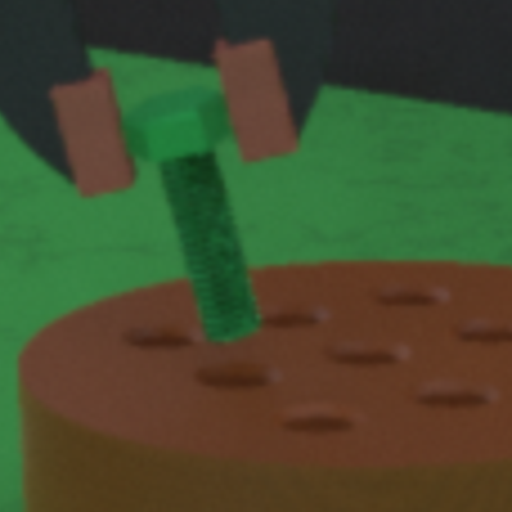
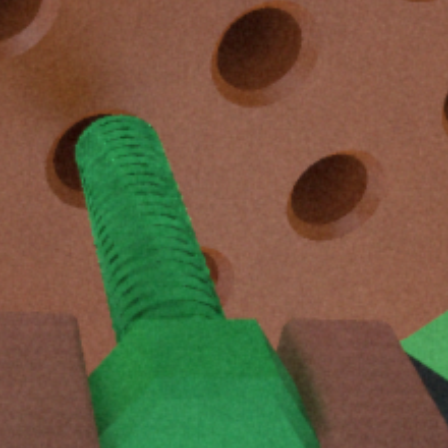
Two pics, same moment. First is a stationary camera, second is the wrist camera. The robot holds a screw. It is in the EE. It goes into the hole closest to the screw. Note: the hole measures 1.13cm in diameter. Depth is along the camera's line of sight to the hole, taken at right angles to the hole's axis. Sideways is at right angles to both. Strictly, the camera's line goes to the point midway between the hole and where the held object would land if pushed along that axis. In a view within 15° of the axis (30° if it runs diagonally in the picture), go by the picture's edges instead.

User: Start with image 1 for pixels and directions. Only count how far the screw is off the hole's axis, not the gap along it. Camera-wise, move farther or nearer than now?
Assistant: Nearer
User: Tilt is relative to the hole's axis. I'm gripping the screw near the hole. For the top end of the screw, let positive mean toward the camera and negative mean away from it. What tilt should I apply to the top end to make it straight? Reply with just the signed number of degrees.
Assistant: -4
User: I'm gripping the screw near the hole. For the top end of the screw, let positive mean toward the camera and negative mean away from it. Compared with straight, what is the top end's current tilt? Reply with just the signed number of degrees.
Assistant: 4
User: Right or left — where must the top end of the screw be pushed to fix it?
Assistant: It must be pushed to the right.
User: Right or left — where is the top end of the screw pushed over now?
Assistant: It is pushed over to the left.
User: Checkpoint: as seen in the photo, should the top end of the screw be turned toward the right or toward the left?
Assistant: right
